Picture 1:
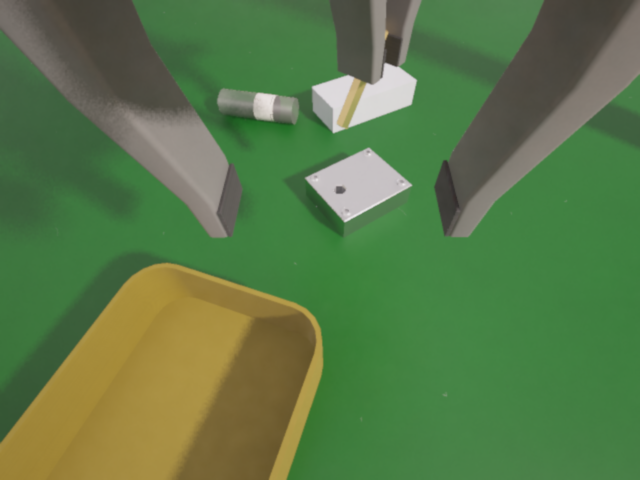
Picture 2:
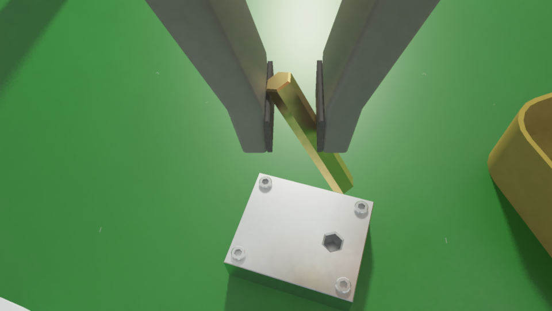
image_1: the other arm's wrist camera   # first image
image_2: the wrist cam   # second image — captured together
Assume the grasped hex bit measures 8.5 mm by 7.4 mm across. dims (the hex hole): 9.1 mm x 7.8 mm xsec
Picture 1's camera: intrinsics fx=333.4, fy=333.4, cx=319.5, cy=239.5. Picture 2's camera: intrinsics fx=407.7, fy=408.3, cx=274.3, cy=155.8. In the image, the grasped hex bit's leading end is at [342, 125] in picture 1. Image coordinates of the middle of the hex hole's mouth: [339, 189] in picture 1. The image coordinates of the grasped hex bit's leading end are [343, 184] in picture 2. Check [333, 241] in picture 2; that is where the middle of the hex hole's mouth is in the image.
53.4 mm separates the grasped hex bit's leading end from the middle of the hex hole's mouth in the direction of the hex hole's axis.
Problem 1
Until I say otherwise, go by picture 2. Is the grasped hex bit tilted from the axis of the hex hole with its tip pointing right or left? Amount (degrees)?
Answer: 26 degrees right

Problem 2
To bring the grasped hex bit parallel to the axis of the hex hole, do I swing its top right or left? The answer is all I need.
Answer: Right

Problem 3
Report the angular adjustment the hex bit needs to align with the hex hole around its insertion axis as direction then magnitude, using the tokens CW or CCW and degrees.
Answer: CW 16

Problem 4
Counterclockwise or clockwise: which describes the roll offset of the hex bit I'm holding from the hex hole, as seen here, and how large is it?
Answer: Counterclockwise, 16°.

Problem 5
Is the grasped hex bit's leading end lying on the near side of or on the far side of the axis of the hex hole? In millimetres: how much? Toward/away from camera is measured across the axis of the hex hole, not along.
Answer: 0.0 mm

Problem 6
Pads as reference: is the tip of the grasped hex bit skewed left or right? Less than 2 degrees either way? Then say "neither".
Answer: Right

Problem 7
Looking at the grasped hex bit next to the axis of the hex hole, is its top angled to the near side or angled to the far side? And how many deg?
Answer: 2 degrees to the far side

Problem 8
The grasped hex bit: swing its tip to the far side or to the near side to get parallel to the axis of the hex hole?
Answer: Far side

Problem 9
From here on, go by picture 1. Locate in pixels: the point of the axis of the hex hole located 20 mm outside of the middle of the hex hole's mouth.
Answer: [340, 168]

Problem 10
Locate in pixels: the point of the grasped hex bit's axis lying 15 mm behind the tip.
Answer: [352, 100]

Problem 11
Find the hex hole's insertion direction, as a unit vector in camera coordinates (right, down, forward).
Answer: [0.02, 0.58, 0.82]

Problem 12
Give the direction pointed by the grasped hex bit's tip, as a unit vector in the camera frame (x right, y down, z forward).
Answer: [-0.34, 0.72, 0.60]

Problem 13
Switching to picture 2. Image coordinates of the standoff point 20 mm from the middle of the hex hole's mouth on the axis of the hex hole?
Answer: [336, 223]

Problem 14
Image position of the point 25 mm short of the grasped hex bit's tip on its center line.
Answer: [316, 141]

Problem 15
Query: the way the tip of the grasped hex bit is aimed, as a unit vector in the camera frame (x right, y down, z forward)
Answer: [0.46, 0.59, 0.66]

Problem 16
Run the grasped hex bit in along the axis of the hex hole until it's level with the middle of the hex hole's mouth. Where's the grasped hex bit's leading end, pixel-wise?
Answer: [333, 241]

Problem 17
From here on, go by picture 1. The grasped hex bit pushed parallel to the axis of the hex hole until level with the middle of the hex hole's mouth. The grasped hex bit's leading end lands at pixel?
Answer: [339, 189]
